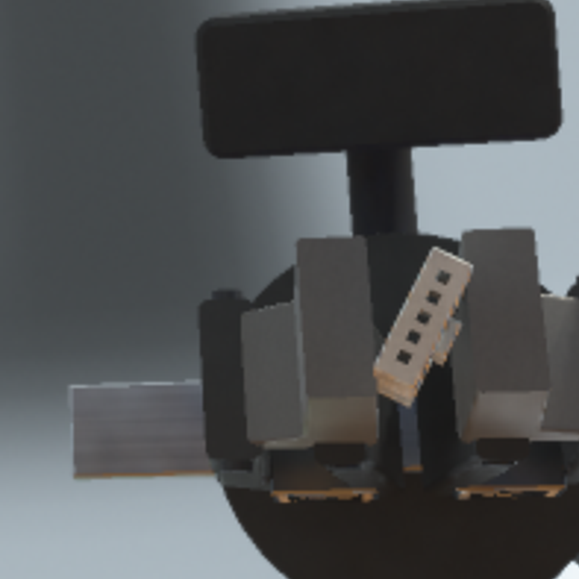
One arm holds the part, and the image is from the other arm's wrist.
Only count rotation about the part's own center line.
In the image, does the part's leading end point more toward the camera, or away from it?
Toward
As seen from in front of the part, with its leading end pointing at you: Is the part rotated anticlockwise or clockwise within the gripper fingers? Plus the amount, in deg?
29.8 degrees clockwise
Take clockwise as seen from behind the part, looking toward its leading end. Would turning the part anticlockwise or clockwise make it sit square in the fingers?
Clockwise
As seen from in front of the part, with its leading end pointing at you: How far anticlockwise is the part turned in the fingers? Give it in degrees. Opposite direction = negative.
-29.8
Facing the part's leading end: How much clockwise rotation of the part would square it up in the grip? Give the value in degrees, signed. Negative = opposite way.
-29.8
